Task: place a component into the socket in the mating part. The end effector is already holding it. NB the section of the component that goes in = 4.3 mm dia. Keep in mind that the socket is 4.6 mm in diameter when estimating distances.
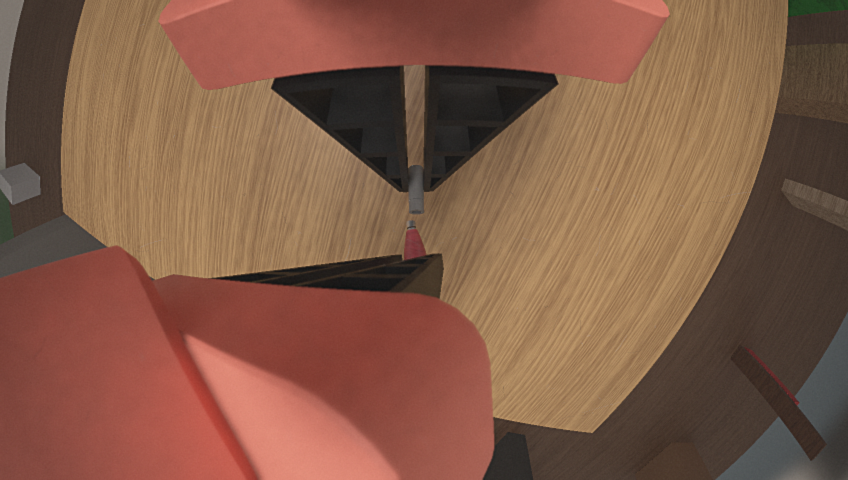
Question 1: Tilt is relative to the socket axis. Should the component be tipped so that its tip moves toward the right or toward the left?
Its tip should move toward the right.

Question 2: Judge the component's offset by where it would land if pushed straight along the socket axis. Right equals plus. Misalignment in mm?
-3 mm

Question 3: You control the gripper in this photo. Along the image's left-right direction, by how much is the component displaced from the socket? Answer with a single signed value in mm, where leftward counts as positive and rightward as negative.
+3 mm
